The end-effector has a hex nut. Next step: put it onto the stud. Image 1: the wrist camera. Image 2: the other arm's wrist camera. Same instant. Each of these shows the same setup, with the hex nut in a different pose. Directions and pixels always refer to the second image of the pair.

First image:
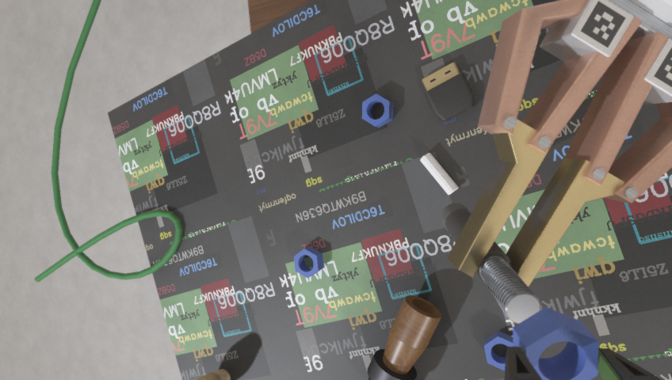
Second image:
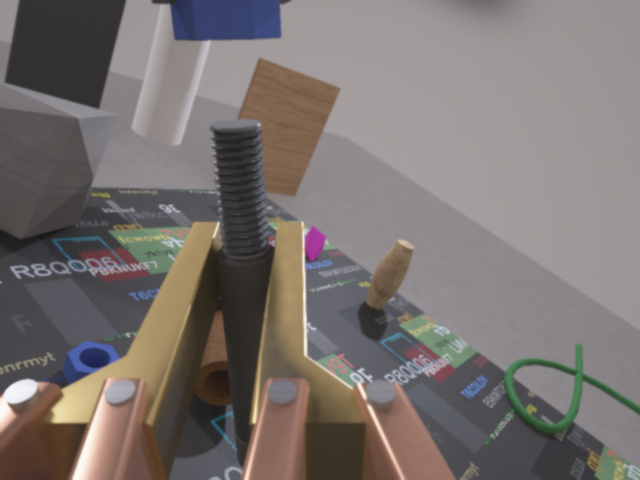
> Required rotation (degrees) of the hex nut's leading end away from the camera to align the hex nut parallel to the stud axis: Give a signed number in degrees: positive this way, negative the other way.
0
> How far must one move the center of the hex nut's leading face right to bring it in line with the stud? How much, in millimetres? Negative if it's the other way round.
0

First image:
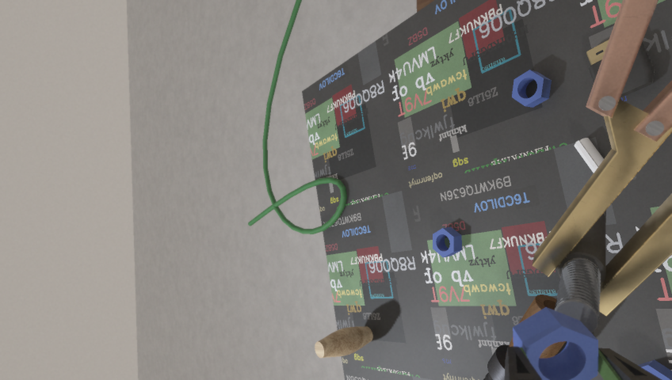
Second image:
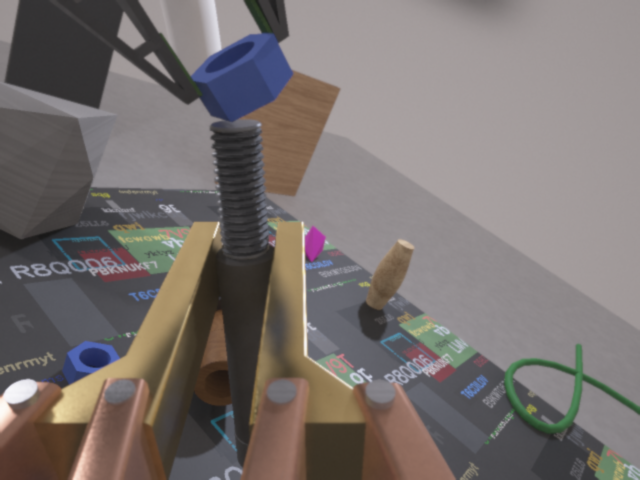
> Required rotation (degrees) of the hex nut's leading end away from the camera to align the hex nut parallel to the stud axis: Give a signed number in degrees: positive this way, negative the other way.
-13
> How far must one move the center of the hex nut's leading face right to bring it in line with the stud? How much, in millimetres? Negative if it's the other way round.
-4

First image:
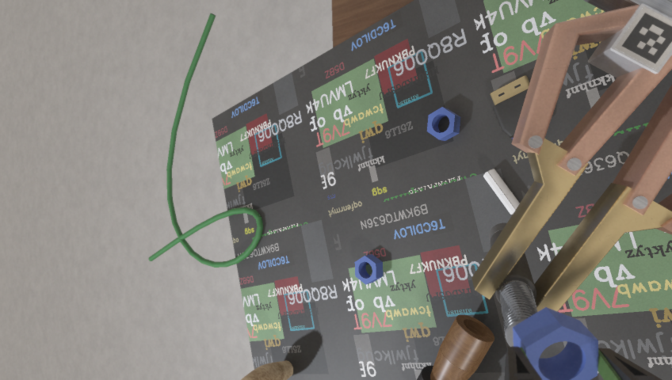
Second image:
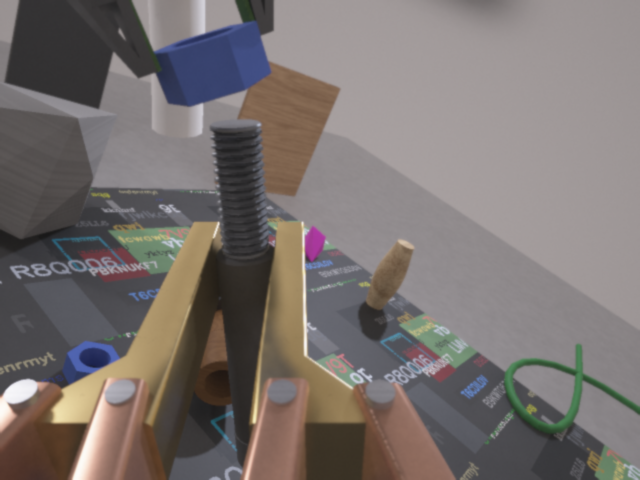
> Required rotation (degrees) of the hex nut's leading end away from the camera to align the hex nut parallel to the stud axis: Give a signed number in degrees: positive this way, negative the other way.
-4
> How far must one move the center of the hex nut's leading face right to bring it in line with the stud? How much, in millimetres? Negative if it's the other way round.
3

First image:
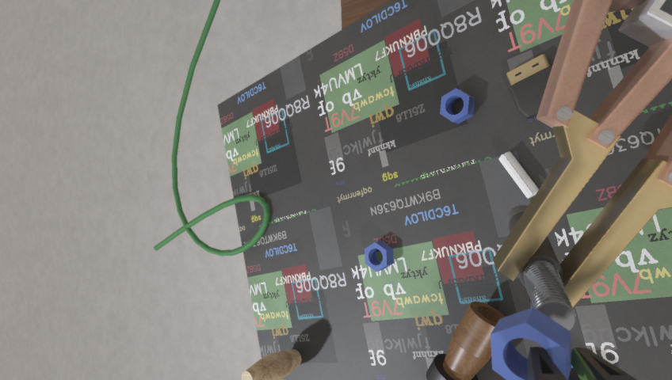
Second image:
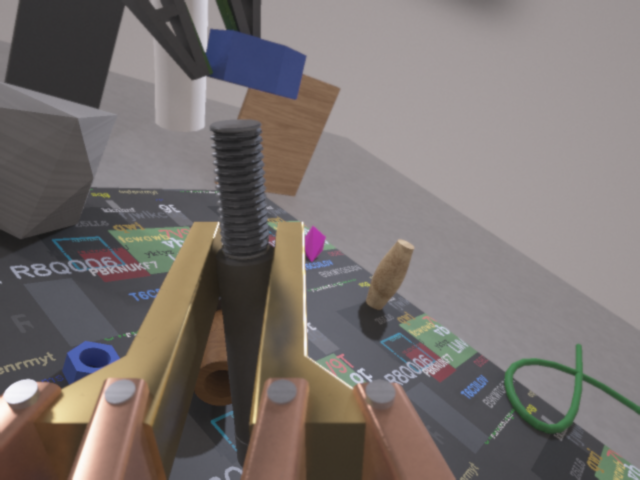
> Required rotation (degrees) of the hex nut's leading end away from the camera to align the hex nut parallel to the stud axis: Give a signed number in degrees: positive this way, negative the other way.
6
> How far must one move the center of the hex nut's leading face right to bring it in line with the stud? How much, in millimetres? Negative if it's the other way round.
-4
